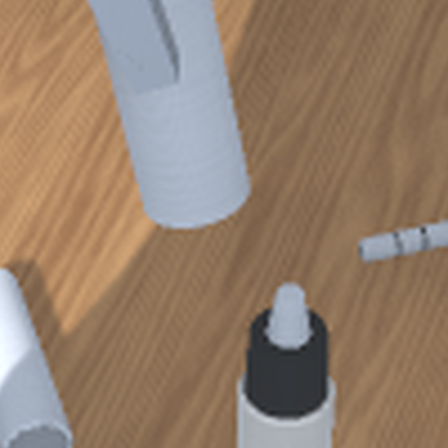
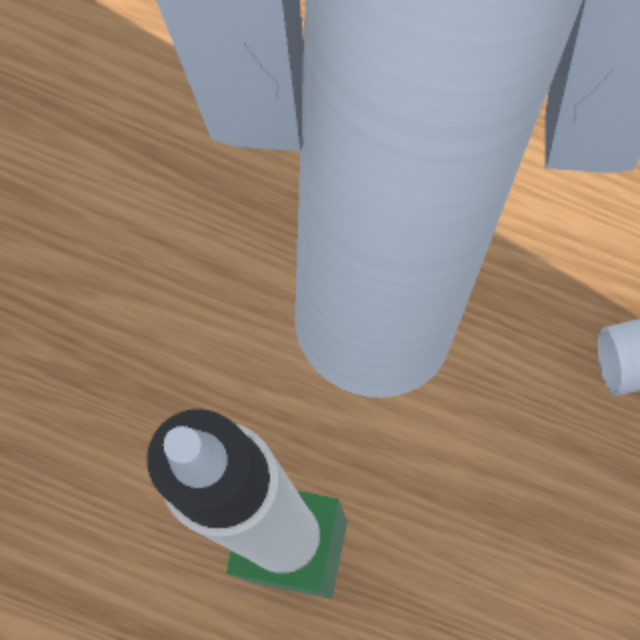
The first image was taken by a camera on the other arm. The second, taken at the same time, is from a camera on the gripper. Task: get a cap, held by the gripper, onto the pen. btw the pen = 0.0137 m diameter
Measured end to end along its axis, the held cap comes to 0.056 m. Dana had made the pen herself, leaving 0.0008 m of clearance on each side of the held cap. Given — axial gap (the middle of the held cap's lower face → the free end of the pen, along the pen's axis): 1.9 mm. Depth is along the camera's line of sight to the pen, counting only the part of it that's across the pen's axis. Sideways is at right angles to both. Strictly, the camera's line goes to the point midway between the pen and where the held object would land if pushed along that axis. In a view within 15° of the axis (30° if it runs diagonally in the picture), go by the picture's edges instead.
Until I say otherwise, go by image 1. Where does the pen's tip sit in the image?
(290,293)
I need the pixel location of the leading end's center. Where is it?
(196,197)
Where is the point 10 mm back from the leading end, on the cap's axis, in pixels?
(184,145)
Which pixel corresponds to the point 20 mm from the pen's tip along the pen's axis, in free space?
(294,193)
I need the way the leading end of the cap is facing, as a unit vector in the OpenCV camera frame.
[0.21, 0.76, 0.62]
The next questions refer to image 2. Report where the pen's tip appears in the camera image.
(182,444)
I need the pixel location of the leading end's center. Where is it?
(374,325)
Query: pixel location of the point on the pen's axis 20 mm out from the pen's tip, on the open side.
(129,396)
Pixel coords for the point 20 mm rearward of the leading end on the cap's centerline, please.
(397,210)
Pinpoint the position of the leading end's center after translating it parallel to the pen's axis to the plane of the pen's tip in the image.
(374,331)
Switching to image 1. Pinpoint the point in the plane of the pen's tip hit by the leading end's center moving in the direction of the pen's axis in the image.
(196,206)
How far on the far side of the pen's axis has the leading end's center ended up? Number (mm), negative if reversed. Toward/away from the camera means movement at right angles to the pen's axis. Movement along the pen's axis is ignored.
20.1
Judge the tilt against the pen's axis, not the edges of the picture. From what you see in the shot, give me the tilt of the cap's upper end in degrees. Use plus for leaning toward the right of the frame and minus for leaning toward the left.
-11°
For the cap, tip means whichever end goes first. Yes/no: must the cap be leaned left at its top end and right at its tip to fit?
no
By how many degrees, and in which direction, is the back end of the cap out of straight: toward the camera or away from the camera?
6°, away from the camera
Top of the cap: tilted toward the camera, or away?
Away
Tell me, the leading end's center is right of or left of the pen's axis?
left
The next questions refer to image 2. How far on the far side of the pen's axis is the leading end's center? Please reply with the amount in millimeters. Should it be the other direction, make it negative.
3.2
